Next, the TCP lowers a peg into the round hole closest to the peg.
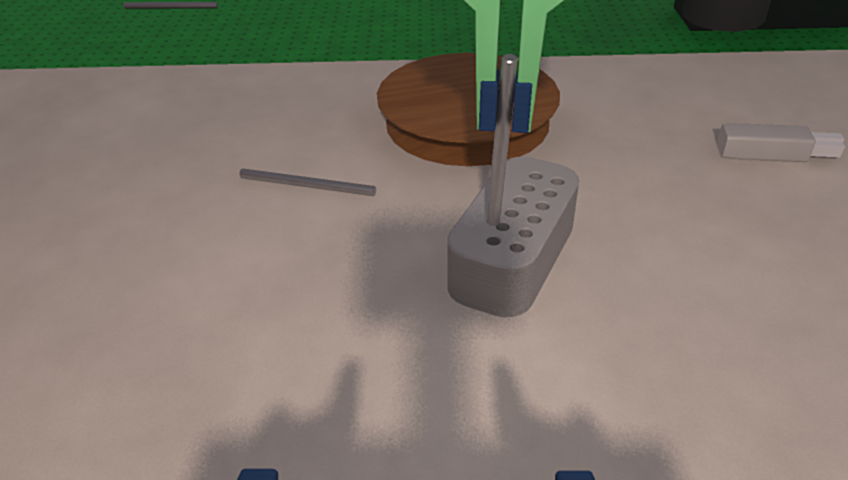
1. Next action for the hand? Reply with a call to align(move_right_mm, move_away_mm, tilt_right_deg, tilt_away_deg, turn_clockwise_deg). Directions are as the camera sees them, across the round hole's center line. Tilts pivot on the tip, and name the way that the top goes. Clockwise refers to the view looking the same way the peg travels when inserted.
align(0.4, 1.2, -2, 6, 0)

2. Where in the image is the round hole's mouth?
(493, 240)

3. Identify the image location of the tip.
(493, 222)

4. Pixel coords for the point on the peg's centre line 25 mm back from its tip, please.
(498, 171)

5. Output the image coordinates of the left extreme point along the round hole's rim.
(486, 239)

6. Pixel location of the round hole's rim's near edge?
(493, 244)

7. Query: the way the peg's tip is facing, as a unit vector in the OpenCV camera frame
[0.00, 0.70, 0.71]

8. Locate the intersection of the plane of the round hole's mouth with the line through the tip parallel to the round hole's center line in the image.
(492, 242)

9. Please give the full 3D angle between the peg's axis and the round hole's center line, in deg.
6
